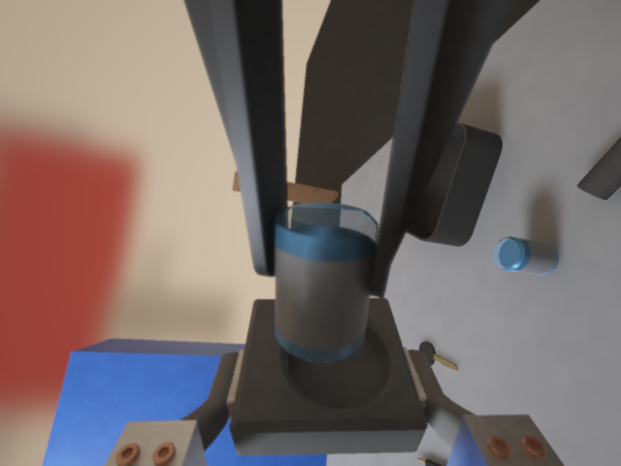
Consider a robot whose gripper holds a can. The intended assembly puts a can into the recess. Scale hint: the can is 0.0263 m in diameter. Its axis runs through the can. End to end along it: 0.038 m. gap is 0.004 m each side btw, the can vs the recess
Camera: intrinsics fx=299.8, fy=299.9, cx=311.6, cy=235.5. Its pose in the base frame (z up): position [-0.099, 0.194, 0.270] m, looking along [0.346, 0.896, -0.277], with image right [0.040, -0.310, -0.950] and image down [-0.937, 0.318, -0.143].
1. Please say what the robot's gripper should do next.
Swing the can's rear end 14° toward the camera, pivoting on its leading end. Move the can 6.3 mm right and 4.0 mm away from the camera. Then slide it straight in.

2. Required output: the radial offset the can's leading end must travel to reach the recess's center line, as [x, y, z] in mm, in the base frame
[2.9, -0.1, -6.8]

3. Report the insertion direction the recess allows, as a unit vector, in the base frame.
[-0.59, 0.76, -0.27]

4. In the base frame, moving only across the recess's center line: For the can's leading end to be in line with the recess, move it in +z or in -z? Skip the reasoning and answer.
-z

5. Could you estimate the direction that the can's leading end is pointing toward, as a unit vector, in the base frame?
[-0.76, 0.62, -0.19]

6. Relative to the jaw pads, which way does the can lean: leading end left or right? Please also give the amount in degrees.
right, 1°

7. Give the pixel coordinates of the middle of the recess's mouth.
[338, 352]

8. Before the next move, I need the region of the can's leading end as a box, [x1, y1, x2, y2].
[281, 313, 356, 362]

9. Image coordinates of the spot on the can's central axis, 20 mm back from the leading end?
[323, 274]

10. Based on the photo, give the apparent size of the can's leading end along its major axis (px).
75 px

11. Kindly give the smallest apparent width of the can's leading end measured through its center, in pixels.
49 px

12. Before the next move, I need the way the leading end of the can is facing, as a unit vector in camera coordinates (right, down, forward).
[-0.04, 0.94, 0.34]

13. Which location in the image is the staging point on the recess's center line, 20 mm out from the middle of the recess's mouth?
[342, 309]

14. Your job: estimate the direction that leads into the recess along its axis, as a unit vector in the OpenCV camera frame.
[-0.01, 0.84, 0.55]

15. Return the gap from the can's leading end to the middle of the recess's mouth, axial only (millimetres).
12.7 mm

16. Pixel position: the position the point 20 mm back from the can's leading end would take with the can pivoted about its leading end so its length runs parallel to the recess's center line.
[320, 285]

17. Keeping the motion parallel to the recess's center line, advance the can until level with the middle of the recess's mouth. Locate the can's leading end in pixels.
[318, 361]
